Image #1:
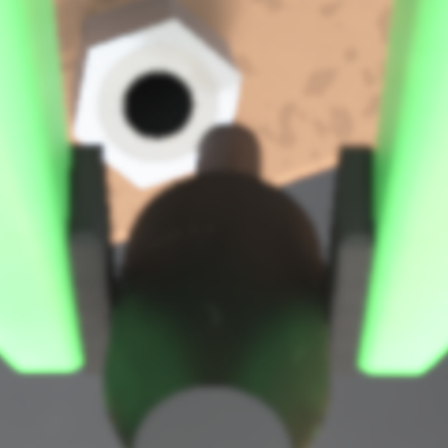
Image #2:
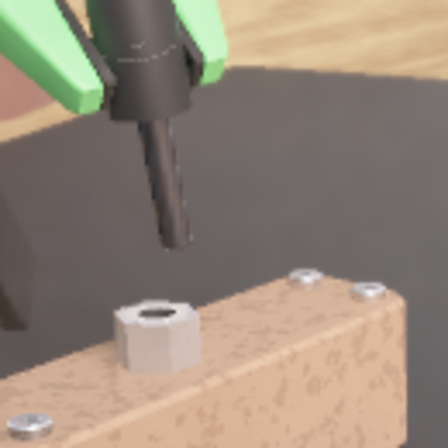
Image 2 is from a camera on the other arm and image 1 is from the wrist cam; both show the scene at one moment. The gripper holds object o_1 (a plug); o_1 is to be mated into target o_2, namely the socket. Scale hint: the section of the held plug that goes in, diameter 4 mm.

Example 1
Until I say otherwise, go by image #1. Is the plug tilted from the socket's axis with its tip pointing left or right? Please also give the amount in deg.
7 deg right
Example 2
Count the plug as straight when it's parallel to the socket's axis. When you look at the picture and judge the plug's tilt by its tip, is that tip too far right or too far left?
The tip is too far right.
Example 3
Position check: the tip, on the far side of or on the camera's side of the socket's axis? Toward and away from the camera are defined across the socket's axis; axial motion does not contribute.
Far side
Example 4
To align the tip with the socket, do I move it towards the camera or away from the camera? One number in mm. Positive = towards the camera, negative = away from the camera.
+1
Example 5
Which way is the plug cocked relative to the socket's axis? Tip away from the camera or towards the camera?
Away
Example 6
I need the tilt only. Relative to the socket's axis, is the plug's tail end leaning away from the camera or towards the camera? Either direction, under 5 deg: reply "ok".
ok
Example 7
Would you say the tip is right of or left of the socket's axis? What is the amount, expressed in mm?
3 mm right
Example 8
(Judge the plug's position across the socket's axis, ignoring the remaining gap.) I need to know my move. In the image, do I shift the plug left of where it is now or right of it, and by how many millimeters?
Left of it, 3 mm
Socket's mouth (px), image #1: (157, 105)
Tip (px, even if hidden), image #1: (229, 150)
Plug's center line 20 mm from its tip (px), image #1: (222, 280)
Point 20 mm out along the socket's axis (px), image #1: (190, 223)
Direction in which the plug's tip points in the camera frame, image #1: [0.00, -0.47, 0.88]
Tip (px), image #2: (178, 247)
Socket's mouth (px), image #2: (156, 313)
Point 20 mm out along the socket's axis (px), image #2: (146, 160)
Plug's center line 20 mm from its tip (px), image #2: (147, 94)
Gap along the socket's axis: 8 mm
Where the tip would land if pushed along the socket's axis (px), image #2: (182, 308)
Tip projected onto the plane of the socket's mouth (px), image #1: (214, 105)
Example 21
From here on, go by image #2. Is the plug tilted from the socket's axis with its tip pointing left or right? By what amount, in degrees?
7 deg right
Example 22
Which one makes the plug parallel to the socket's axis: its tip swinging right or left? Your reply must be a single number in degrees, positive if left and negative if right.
+7
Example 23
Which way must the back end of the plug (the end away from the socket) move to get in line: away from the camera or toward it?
Away from the camera
